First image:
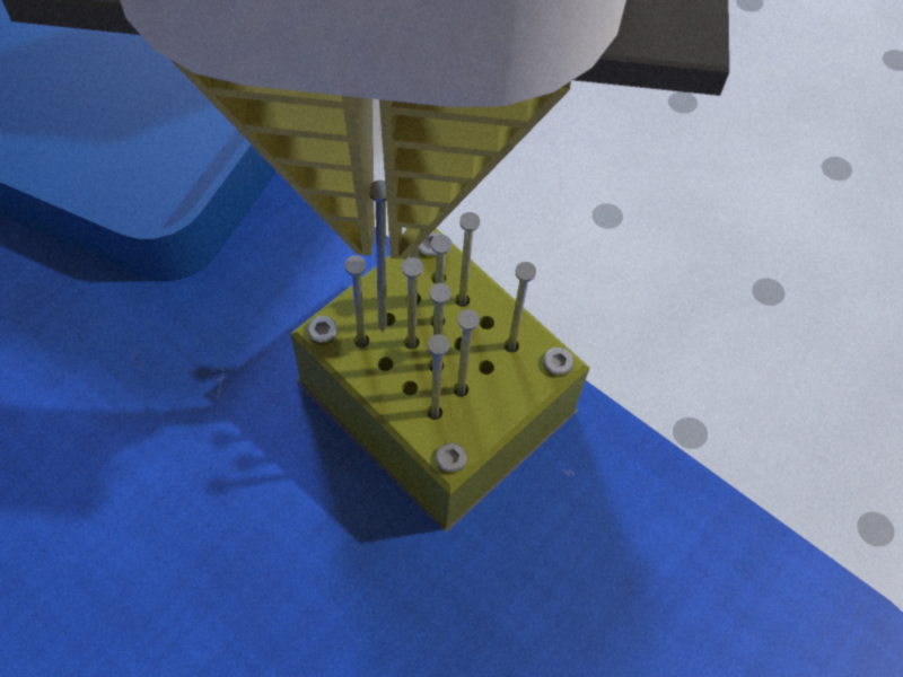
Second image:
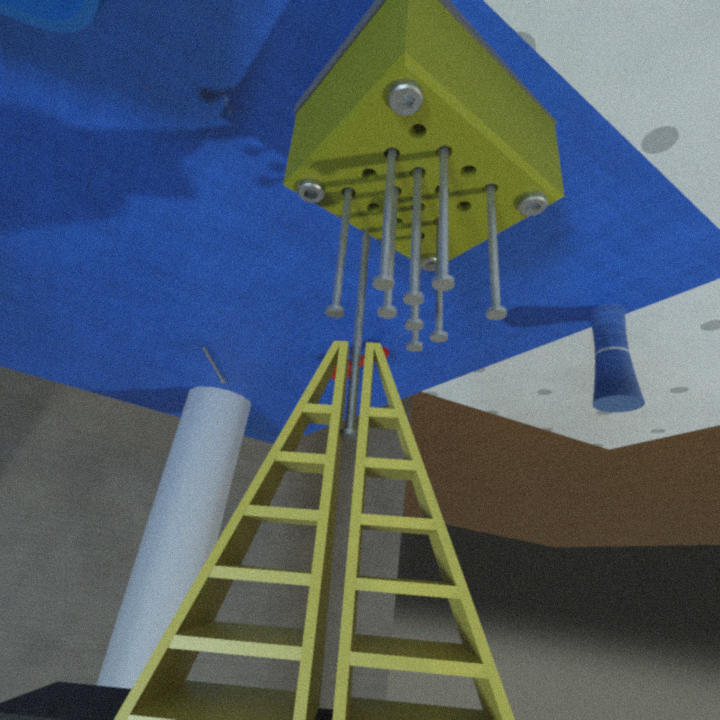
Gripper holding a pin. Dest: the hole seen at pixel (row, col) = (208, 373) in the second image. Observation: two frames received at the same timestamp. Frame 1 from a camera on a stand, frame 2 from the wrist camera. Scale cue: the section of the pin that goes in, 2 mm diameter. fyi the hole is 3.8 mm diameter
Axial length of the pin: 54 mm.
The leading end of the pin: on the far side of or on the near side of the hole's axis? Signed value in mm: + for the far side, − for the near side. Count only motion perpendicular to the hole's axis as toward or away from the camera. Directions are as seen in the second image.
-3.3
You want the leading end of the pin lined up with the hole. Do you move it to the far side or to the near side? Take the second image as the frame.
far side
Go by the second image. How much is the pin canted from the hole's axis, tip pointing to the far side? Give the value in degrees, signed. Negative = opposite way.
2.5
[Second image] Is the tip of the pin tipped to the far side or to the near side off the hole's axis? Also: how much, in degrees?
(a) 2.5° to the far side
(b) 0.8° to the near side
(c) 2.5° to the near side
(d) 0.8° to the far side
a
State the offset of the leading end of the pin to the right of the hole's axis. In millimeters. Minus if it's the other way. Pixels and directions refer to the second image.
-1.2
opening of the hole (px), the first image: [385, 364]
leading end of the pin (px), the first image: [382, 332]
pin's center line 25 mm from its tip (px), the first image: [381, 272]
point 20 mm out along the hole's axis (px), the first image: [383, 324]
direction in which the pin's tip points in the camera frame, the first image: [-0.05, 0.48, 0.87]
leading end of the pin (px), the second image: [366, 228]
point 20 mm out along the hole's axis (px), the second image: [368, 271]
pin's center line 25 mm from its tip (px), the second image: [359, 313]
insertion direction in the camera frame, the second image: [0.08, -0.91, 0.41]
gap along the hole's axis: 9.5 mm
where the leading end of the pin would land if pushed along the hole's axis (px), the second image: [369, 198]
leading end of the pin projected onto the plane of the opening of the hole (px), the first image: [383, 350]
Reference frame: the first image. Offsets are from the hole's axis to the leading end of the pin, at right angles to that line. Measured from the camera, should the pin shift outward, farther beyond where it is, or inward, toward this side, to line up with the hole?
Inward
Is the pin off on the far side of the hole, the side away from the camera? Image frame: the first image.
Yes
